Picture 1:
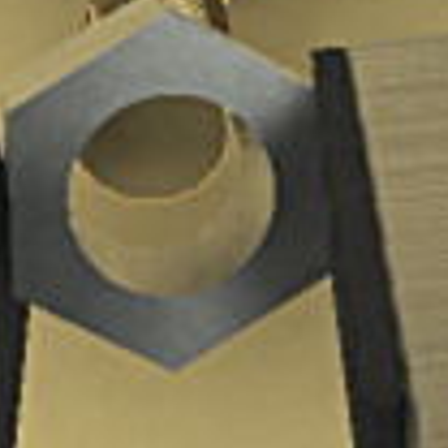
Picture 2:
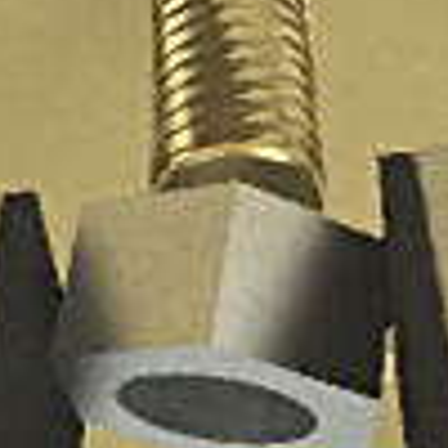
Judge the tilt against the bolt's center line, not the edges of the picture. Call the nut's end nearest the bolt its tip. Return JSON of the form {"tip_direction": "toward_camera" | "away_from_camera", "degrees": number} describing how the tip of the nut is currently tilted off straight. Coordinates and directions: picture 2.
{"tip_direction": "toward_camera", "degrees": 13}

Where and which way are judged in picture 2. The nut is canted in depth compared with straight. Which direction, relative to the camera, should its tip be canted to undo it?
Away from the camera

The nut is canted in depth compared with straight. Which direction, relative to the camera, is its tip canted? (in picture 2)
Toward the camera

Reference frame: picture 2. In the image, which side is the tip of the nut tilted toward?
Right
